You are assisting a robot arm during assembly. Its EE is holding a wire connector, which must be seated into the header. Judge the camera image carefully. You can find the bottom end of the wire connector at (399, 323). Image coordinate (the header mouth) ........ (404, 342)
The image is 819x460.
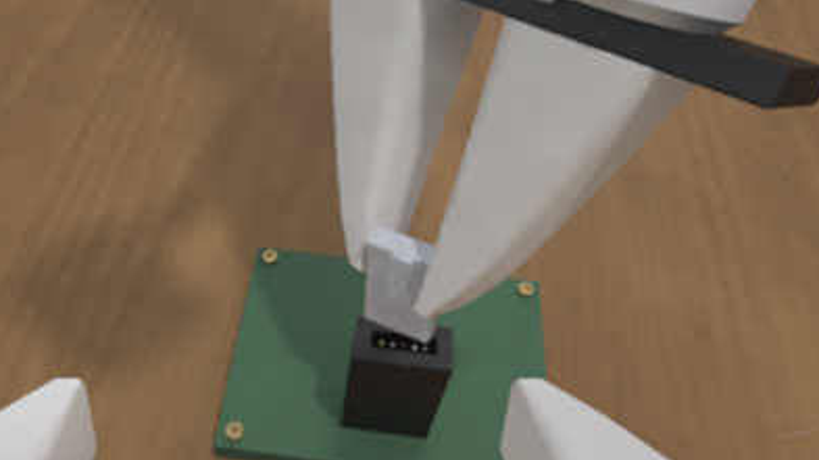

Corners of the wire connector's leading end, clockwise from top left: (373, 303), (435, 328), (426, 343), (364, 318)
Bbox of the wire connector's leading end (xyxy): [364, 303, 435, 343]
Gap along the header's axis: 8.4 mm
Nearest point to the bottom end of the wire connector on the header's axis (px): (409, 324)
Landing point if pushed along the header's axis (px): (394, 341)
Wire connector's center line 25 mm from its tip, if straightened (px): (415, 260)

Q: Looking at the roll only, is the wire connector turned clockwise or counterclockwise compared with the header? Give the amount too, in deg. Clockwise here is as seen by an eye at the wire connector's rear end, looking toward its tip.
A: Clockwise, 22.3 degrees

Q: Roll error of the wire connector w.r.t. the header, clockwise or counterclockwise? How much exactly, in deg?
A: Clockwise, 22.3 degrees

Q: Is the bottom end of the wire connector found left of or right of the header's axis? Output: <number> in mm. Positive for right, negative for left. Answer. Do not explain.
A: -2.6

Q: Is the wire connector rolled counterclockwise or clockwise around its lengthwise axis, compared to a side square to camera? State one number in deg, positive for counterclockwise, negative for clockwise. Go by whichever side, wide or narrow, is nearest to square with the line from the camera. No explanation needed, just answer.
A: -19.8

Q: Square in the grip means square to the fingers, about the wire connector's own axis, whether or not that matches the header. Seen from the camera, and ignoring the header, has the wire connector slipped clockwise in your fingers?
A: No

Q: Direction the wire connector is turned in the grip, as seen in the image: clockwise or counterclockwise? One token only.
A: counterclockwise
